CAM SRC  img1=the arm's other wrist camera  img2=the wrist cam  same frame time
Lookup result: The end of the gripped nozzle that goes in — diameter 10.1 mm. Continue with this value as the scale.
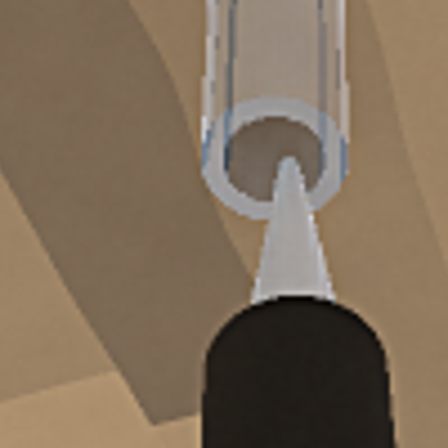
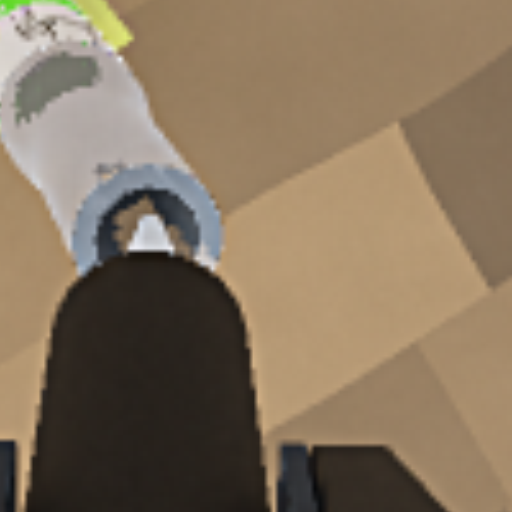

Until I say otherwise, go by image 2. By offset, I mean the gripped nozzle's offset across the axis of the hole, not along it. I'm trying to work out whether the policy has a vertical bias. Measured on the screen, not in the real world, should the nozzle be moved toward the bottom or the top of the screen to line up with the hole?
Bottom
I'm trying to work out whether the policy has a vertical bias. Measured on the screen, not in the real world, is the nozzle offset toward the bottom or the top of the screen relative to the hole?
Top
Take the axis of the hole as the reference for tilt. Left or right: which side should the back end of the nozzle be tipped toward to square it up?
Right
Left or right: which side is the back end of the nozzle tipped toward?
Left
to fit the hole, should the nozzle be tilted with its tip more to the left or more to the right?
left
